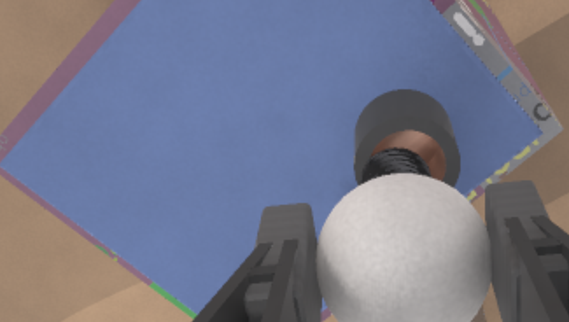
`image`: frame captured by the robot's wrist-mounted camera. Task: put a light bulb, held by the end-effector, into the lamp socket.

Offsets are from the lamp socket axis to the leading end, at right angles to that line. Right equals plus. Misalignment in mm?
-2.1 mm
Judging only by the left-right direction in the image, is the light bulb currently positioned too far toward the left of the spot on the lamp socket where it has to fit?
Yes
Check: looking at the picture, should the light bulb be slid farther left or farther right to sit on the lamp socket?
Farther right
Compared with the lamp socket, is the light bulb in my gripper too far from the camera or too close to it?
It's too far from the camera.
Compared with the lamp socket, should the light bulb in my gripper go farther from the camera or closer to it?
It should go closer to the camera.
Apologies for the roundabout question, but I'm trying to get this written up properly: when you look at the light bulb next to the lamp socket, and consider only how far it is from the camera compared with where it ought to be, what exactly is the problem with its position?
It's too far from the camera
